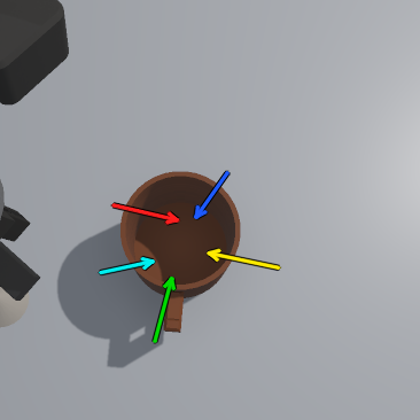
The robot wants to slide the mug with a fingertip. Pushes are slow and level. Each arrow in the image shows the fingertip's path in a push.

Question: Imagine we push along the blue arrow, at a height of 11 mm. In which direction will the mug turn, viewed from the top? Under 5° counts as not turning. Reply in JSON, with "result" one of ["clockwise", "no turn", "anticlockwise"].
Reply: {"result": "no turn"}
